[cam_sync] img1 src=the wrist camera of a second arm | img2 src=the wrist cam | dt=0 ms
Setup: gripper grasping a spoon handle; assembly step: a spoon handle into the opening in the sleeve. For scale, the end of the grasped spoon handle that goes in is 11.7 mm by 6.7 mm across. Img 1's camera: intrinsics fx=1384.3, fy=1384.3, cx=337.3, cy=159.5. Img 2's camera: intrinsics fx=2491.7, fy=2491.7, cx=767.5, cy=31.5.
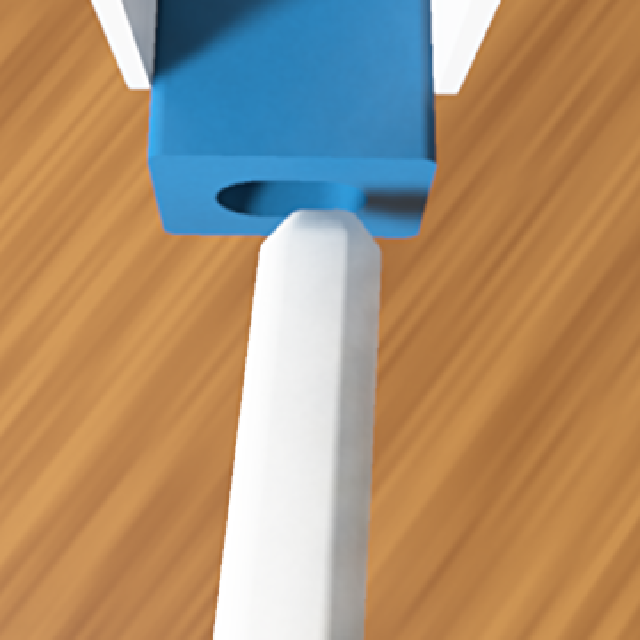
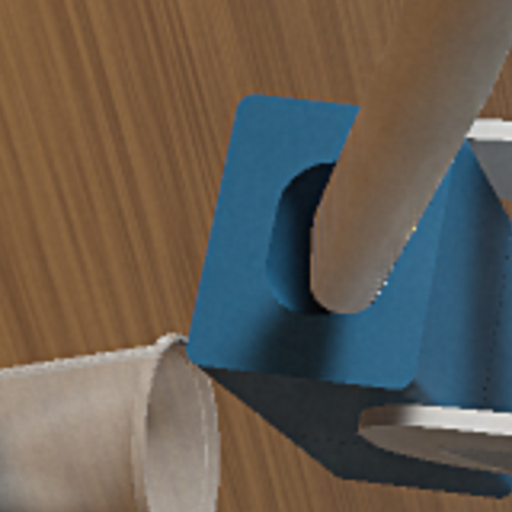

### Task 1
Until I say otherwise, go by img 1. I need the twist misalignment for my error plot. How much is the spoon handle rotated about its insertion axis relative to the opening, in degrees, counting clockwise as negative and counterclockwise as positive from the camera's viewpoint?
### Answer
8°
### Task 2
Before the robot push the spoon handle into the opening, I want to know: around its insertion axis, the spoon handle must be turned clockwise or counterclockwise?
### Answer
Clockwise
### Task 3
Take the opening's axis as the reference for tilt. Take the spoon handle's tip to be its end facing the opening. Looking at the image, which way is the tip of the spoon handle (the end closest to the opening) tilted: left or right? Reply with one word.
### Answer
right
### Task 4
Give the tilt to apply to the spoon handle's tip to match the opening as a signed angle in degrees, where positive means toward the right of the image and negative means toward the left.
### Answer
-4°
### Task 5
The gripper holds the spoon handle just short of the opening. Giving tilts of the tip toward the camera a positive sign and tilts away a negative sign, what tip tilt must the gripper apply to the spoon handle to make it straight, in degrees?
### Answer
+19°
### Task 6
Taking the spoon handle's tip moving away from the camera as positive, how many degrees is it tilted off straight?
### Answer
19°
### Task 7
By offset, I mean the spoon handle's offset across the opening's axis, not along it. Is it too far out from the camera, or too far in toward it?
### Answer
Too far in toward the camera, 3.1 mm.
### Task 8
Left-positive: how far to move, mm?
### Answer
3.2 mm
